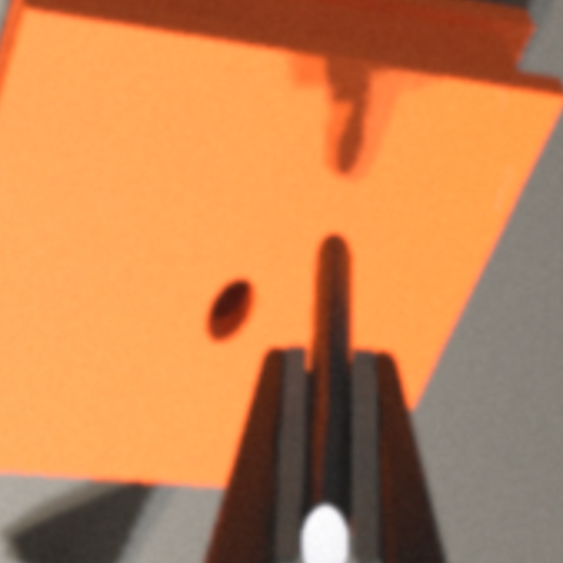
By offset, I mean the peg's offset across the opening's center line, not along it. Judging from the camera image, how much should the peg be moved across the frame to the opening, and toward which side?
12 mm toward the left
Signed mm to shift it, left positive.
12 mm
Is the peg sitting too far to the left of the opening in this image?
No
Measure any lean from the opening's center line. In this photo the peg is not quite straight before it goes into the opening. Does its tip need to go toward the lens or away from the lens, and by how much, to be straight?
Toward the lens, 4.7°
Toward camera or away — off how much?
14 mm toward the camera.
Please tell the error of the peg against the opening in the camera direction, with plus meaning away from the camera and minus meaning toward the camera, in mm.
-14 mm
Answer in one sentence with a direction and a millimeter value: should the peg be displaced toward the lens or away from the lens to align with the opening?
It should be displaced 14 mm away from the lens.
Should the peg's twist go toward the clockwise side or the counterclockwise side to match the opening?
clockwise
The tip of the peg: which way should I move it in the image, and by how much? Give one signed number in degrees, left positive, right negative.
10.5°
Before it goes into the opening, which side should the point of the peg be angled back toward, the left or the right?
It should be angled back toward the left.
